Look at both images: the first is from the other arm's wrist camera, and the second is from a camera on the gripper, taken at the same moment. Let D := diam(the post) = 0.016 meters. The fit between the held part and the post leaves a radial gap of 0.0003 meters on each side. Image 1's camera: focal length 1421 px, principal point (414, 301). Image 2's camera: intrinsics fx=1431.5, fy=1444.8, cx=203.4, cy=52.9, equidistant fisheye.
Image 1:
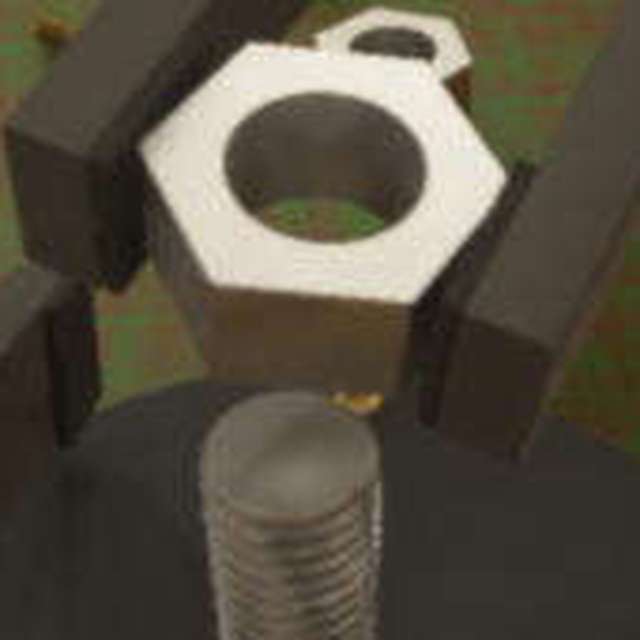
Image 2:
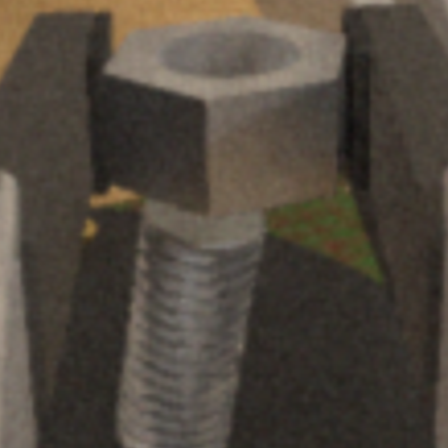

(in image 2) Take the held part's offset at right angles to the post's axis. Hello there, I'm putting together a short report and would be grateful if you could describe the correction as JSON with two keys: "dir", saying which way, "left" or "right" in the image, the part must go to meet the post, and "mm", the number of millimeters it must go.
{"dir": "left", "mm": 2.2}

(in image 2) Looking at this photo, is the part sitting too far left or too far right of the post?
It's sitting too far right.

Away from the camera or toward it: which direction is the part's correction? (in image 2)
Away from the camera.

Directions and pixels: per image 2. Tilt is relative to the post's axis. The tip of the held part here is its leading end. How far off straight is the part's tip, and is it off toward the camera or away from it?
8°, toward the camera

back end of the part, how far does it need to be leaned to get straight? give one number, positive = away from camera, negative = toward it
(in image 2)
-8°

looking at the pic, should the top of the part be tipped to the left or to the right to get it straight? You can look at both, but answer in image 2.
right

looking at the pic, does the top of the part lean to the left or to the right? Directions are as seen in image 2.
left

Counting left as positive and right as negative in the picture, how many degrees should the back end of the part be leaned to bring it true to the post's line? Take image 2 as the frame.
-10°
